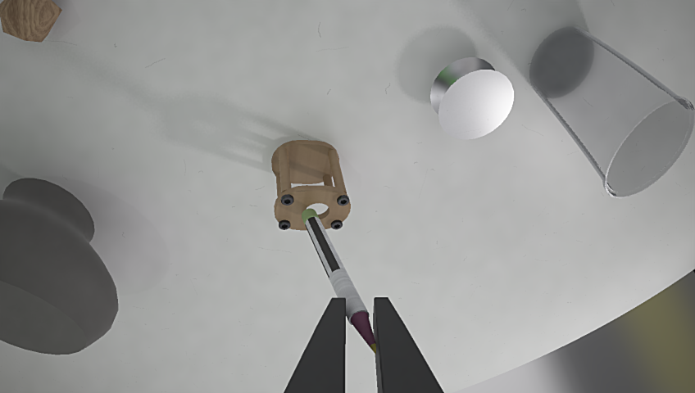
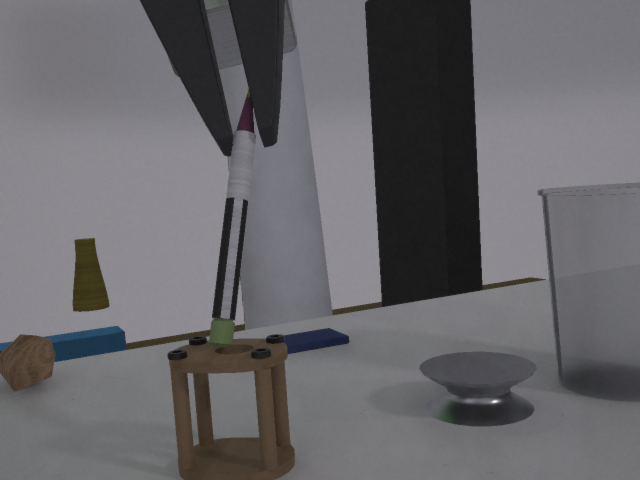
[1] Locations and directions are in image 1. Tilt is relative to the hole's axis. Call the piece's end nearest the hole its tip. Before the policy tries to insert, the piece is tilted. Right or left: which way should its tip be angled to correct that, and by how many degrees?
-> Right, 10 degrees
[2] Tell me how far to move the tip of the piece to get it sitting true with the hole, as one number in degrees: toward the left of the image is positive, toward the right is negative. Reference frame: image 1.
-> -10°
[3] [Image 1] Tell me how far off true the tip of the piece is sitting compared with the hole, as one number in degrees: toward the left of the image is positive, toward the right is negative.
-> 10°
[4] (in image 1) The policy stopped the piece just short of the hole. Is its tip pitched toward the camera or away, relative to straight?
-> Its tip is pitched away from the camera.
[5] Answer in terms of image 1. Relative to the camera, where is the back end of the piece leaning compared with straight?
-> Toward the camera
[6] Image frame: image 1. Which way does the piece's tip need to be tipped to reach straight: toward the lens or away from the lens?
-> Toward the lens, by 16°.
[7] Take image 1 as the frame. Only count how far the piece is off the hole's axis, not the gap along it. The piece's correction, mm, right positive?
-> 4 mm
